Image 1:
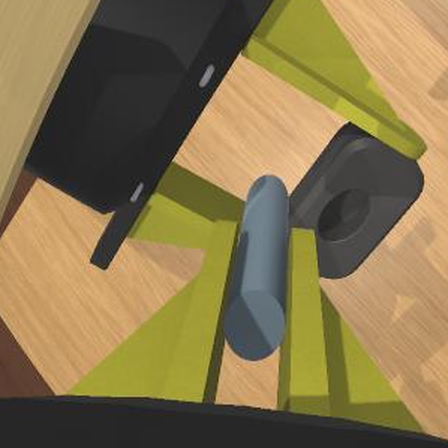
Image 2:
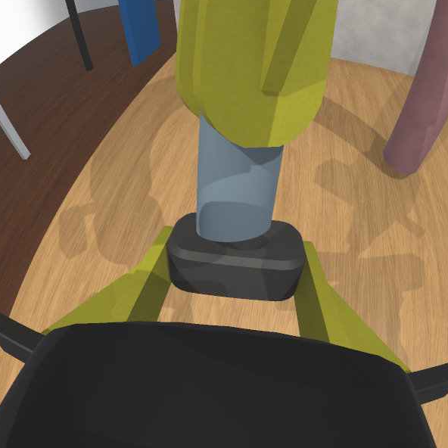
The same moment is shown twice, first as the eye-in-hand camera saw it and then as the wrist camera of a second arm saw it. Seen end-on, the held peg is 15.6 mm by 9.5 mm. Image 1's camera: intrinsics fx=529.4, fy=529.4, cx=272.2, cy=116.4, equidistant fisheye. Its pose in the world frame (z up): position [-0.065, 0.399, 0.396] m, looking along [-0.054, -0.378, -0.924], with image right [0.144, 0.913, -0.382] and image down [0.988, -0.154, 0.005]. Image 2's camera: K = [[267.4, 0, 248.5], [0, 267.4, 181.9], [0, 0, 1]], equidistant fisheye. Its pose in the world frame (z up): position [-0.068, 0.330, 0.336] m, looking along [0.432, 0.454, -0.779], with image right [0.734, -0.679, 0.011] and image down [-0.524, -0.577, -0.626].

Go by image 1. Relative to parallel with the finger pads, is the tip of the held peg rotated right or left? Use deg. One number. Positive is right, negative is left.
0

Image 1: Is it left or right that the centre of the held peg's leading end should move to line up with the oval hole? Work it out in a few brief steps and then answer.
Tip at [267, 205], oval hole at [344, 216]
Gap along the axis ≈ 20.2 mm
Pushed straight in, it lands at [271, 167]
Its miss has a component of 70.8 px left
Scale that way ≈ 3.85 px/mm
Offset = 70.8 / 3.85 = 18.4 mm
Answer: Right

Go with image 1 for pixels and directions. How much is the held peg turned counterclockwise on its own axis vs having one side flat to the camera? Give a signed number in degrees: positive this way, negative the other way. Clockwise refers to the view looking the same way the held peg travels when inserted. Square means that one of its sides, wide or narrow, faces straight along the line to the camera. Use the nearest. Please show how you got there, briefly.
Across its tip, its midline runs from [246, 203] to [288, 208]
Square to the camera, that would run from [246, 203] to [288, 208]
So it's rolled about 0°
Answer: 0

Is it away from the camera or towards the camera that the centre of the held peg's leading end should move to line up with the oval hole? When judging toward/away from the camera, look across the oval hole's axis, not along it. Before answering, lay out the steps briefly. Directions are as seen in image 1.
Image 1: tip at [267, 205], oval hole at [344, 216]
Image 2: tip at [234, 226], oval hole at [240, 237]
Let g be the gap along the axis, d the offset away from image 1's camera, and s the offset to the right in image 1
s ≈ -18.4 mm
In image 1 it looks -4.9 mm out along the axis: 0.51 g + 0.85 d + 0.11 s = -4.9
In image 2 it looks 2.1 mm out along the axis: 0.81 g + 0.35 d + 0.47 s = 2.1
Solving: g = 19.9 mm, d = -15.3 mm
Answer: Away

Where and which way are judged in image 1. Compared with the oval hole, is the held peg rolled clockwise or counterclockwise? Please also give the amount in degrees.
Counterclockwise, 27 deg
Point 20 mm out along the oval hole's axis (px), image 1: [350, 259]
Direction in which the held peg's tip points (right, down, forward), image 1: [0.04, -0.34, 0.94]
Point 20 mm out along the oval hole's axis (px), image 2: [246, 179]
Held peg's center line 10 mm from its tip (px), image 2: [239, 180]
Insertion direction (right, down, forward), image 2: [-0.11, 0.91, 0.41]
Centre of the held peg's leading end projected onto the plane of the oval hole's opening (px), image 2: [228, 294]
